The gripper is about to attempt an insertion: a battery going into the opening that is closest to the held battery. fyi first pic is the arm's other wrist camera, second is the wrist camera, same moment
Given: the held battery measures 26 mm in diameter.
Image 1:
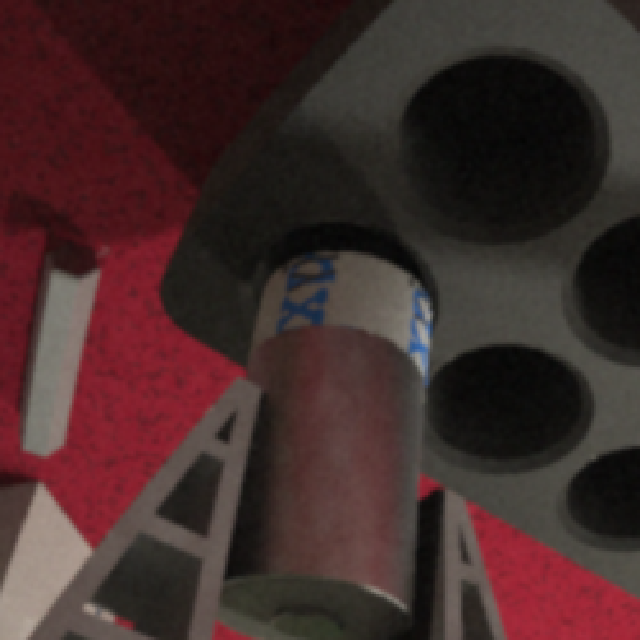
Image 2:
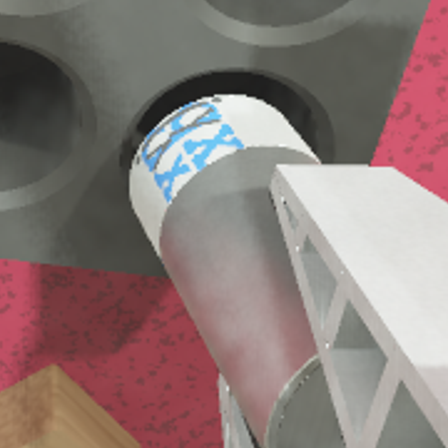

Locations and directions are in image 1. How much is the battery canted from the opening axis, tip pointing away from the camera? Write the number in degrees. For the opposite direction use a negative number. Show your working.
If it were straight, the battery would be seen about 38° from end-on
It's seen about 50° from end-on
Its back end leans 50 - 38 = 12° away from the camera, so its tip points toward the camera
Answer: -12
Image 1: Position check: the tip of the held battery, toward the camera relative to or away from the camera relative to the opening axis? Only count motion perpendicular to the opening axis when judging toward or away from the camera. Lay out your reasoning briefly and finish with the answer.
Image 1: tip at (346, 309), opening at (338, 303)
Image 2: tip at (213, 170), opening at (226, 155)
Let g be the gap along the axis, d the offset away from image 1's camera, and s the offset to the right in image 1
s ≈ 1.4 mm
In image 1 it looks 0.6 mm out along the axis: 0.61 g + 0.79 d - 0.01 s = 0.6
In image 2 it looks -2.5 mm across the axis (right is positive): 1.0 d - 0.06 s = -2.5
Solving: g = 4.1 mm, d = -2.4 mm
Answer: toward
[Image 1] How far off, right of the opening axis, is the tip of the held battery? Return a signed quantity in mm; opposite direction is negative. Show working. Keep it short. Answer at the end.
Tip at (346, 309), opening at (338, 303)
Gap along the axis ≈ 4.2 mm
Pushed straight in, it lands at (349, 293)
Its miss has a component of 9.0 px right
Scale that way ≈ 6.34 px/mm
Offset = 9.0 / 6.34 = 1.4 mm
Answer: 1.4
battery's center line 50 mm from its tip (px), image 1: (308, 618)
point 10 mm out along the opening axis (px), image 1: (330, 343)
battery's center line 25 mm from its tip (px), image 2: (284, 278)
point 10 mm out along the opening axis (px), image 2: (239, 199)
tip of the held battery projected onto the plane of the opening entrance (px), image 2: (208, 153)
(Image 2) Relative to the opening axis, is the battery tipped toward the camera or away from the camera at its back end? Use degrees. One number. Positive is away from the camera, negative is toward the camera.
-2
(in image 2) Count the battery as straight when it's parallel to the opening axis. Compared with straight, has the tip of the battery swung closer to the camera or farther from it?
farther
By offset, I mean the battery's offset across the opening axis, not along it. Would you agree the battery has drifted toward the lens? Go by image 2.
Yes
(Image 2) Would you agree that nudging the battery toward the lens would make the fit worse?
Yes
